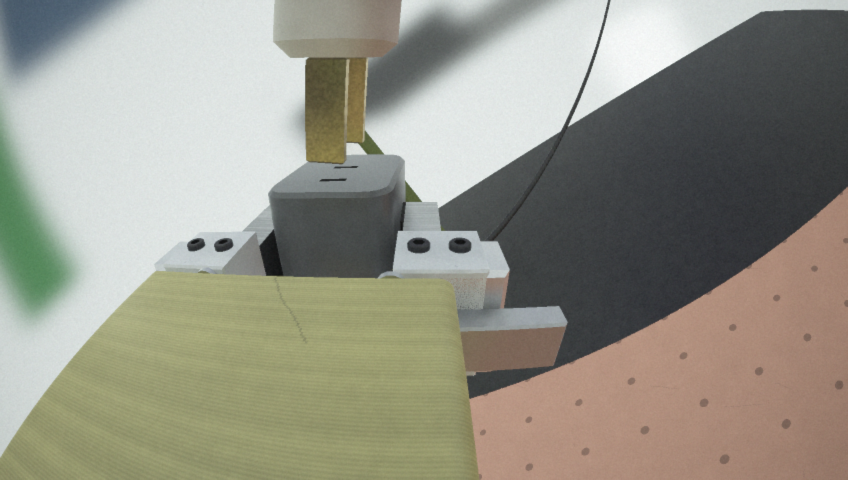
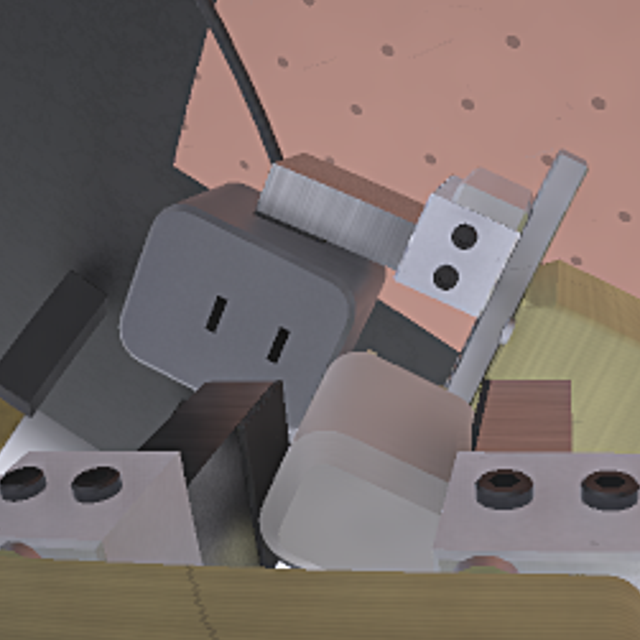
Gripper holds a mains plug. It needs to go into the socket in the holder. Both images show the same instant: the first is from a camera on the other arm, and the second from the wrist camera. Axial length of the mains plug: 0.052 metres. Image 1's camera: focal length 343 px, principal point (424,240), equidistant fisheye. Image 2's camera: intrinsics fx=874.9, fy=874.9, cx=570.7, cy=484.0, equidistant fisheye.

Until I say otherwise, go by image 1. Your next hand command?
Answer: Swing the mains plug's tail end 4 deg left and 6 deg farther from the camera, pivoting on its tip. Shift the mains plug 30.1 mm farther from the camera. Then guide it straight in.
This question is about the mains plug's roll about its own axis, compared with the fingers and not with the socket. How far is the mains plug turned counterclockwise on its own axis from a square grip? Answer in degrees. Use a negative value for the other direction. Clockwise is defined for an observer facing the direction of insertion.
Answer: -29
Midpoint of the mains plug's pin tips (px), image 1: (337,151)
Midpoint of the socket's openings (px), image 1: (339,173)
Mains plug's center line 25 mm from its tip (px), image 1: (343,6)
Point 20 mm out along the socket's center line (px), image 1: (335,98)
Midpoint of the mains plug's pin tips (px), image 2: (399,384)
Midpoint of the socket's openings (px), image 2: (247,329)
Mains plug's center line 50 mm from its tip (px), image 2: (368,528)
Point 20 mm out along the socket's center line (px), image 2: (205,368)
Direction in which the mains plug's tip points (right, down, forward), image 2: [-0.11, -0.41, 0.90]
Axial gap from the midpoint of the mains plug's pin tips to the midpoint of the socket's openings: 11.9 mm
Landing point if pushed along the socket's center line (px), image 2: (411,360)
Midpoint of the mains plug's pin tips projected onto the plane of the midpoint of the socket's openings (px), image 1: (343,214)
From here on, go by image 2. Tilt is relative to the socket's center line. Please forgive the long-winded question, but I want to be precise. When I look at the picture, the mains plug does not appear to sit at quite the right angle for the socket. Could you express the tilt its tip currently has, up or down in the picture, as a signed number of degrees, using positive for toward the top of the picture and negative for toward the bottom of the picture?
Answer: -2°
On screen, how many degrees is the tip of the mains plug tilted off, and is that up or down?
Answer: 2°, down
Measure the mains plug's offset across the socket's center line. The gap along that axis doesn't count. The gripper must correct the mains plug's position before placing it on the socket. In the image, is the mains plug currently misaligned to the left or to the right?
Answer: To the right
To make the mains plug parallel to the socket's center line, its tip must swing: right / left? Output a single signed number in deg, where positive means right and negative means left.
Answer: 6
